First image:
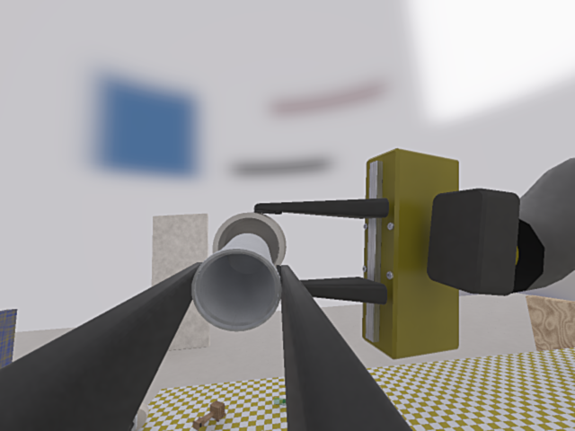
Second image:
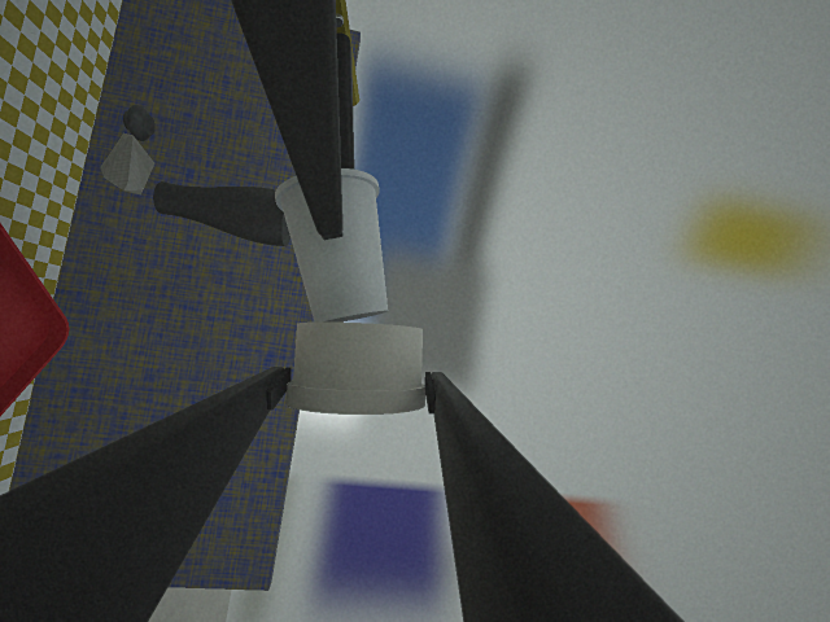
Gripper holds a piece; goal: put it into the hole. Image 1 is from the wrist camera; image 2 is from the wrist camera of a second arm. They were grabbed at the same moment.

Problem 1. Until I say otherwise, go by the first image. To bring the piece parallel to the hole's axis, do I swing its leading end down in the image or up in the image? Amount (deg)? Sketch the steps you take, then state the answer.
Leading end at (247, 254)
30 mm back along its center line: (241, 277)
If it were straight, that would be at (238, 261)
The difference has a component of 16.8 px down in the image
At about 2.38 px/mm, that's 16.8 / 2.38 = 7.1 mm
Its tail end leans asin(7.1 / 30) = 14° that way, so its leading end points up in the image
=> 14° down

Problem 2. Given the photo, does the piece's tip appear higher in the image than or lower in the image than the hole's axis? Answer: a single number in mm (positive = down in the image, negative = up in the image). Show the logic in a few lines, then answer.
Leading end at (247, 254), hole at (248, 248)
Gap along the axis ≈ 3.0 mm
Pushed straight in, it lands at (248, 253)
Its miss has a component of 5.7 px down in the image
Scale that way ≈ 1.81 px/mm
Offset = 5.7 / 1.81 = 3.1 mm
=> 3.1
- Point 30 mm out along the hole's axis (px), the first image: (239, 253)
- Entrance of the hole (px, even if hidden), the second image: (361, 327)
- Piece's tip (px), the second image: (352, 317)
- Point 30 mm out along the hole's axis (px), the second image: (366, 238)
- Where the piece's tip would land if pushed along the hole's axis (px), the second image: (351, 327)
